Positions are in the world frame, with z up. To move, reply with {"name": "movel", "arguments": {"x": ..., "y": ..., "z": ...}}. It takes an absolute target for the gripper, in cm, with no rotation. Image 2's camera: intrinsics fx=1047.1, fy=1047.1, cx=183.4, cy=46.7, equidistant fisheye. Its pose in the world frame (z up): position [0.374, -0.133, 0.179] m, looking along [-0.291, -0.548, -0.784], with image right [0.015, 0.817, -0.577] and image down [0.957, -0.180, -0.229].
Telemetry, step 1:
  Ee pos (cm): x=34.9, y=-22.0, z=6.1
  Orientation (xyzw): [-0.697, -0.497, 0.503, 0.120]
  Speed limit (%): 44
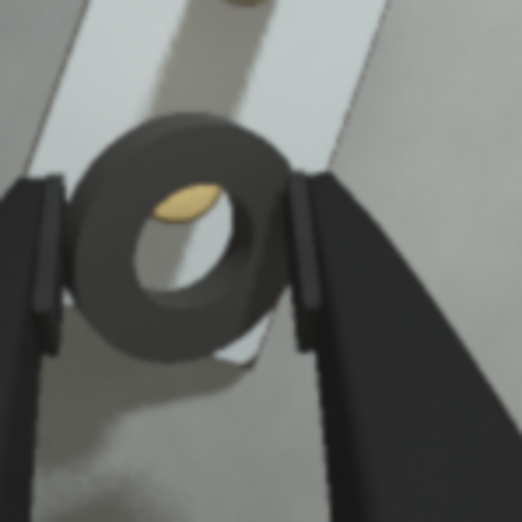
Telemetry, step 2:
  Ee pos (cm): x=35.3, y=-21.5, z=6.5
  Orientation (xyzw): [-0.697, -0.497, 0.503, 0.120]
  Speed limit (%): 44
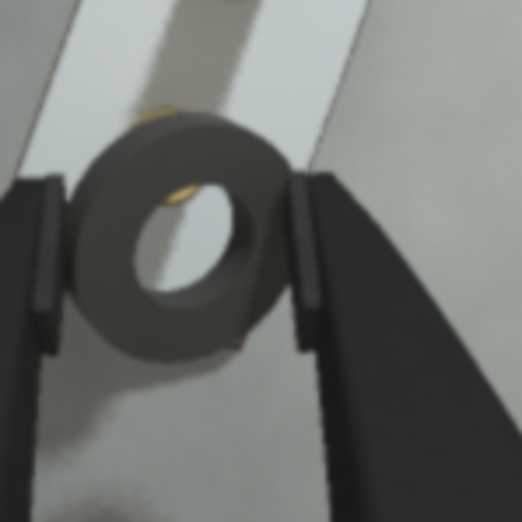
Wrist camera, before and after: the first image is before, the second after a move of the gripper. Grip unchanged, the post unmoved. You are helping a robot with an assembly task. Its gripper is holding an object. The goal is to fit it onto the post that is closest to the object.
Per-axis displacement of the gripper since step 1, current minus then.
x=0.4, y=0.5, z=0.4
